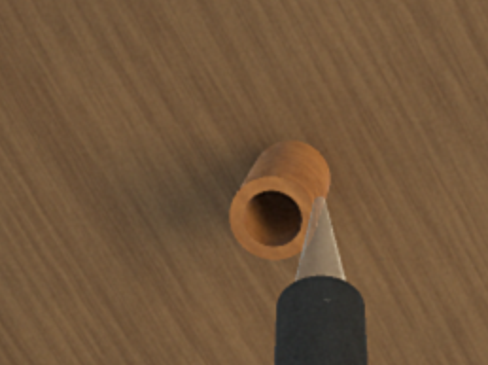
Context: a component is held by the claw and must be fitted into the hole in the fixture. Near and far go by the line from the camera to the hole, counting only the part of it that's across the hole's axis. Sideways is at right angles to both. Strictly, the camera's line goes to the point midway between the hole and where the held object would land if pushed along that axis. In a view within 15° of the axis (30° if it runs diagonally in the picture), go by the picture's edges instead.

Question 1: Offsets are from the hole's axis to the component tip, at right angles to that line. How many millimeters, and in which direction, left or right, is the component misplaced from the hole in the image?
4.9 mm, right
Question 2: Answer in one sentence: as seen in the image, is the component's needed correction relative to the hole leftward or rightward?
Its needed correction is leftward.
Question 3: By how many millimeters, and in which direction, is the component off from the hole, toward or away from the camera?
15.1 mm toward the camera
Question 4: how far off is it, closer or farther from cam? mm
closer, 15.1 mm
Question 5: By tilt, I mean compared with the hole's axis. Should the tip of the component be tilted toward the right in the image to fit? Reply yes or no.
yes
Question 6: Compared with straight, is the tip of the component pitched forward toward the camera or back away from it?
The tip is pitched forward toward the camera.
